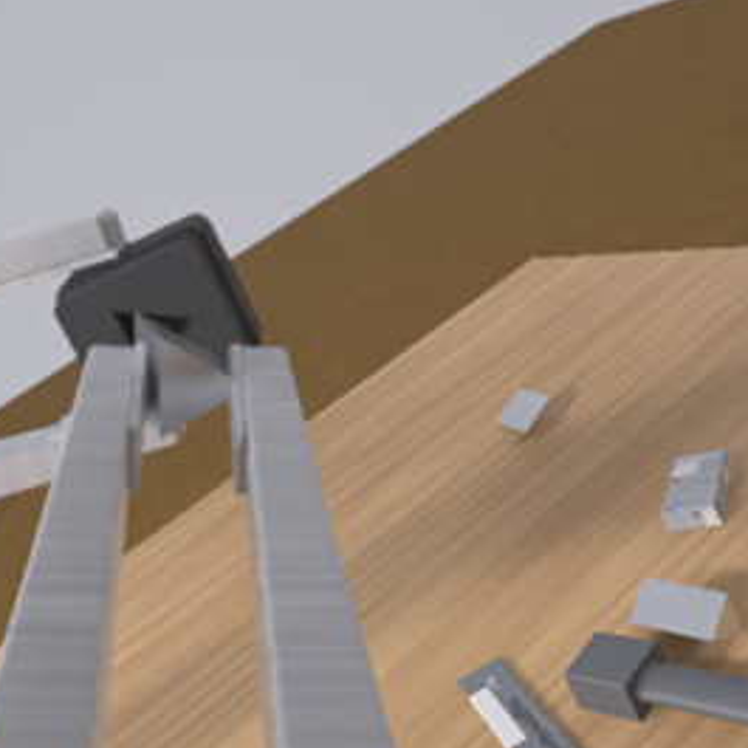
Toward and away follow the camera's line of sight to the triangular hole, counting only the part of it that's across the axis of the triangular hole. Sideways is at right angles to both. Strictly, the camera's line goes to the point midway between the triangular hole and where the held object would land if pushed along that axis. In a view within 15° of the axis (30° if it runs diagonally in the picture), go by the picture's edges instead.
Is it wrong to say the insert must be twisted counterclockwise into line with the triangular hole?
No
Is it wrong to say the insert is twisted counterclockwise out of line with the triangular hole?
Yes
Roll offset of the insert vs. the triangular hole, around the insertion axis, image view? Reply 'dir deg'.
cw 27
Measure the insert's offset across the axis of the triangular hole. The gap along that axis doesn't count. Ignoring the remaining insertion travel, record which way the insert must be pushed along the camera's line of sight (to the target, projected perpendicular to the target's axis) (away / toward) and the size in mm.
Away, 2.4 mm
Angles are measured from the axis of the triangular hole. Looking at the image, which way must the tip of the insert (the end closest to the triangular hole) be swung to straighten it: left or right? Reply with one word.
right
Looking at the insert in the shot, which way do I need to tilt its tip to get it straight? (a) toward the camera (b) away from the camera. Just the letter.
a
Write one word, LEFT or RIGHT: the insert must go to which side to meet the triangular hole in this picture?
LEFT
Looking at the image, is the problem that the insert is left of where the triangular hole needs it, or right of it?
It's right of it.
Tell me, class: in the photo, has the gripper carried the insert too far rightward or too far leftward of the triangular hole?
It has carried it too far rightward.
